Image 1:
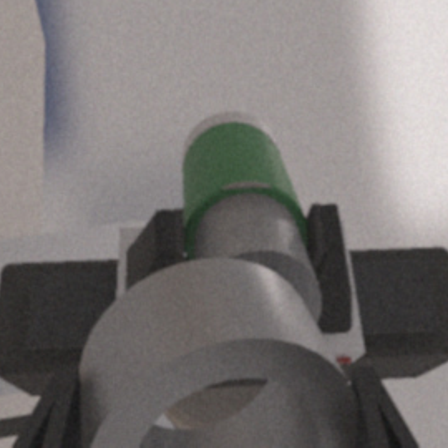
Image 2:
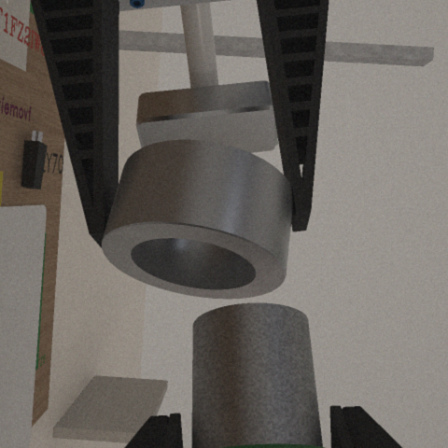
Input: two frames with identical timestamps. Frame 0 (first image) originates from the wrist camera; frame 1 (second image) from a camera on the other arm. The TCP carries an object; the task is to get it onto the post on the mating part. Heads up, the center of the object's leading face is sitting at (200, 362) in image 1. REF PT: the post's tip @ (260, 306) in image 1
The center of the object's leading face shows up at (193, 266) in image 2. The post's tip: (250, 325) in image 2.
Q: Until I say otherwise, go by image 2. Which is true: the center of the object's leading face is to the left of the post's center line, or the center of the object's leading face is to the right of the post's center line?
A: Left

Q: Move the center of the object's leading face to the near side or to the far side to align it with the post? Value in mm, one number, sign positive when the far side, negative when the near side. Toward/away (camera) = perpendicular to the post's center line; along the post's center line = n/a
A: +0.4

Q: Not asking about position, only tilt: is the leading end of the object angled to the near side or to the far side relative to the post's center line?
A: Far side

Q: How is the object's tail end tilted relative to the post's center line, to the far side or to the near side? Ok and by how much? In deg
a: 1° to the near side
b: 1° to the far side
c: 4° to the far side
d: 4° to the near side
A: d

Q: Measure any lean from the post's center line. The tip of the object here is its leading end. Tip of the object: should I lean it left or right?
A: Right.

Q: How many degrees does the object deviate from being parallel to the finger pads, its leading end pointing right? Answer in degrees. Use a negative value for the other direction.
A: -13
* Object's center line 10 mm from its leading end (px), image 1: (213, 406)
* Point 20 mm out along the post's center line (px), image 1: (274, 378)
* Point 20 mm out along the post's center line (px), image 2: (246, 241)
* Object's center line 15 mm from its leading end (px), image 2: (204, 208)
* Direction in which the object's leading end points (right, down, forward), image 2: [-0.14, 0.85, -0.51]
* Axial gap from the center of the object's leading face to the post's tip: 13.9 mm
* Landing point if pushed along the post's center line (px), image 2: (192, 326)
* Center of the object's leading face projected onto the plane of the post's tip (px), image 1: (198, 313)
